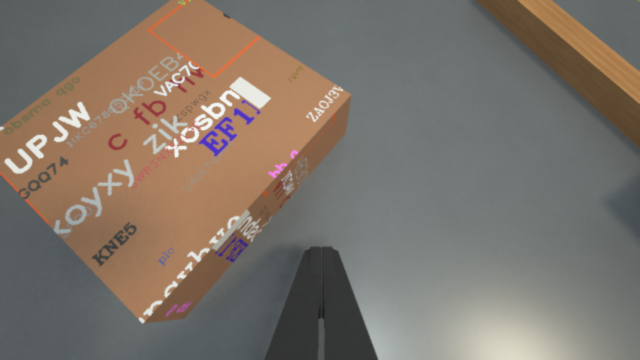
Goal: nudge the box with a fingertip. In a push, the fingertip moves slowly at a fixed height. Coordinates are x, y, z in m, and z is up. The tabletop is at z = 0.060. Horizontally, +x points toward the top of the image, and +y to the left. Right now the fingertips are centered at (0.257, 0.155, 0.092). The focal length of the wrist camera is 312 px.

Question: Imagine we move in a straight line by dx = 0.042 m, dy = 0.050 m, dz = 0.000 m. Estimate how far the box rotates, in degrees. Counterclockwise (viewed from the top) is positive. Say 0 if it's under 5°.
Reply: 0

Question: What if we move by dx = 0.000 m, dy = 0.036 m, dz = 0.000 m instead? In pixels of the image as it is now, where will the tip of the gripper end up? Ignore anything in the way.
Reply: (250, 251)

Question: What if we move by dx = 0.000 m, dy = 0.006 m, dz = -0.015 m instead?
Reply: (309, 255)
